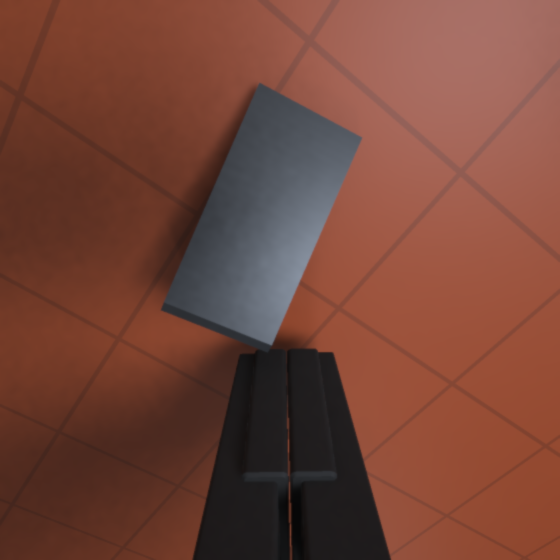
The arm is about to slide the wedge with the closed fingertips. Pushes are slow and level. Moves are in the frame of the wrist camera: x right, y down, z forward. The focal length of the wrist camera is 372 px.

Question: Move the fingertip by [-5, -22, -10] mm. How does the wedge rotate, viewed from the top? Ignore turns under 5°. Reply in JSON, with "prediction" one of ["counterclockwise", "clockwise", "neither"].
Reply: {"prediction": "neither"}

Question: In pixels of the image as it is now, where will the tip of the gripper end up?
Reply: [264, 308]
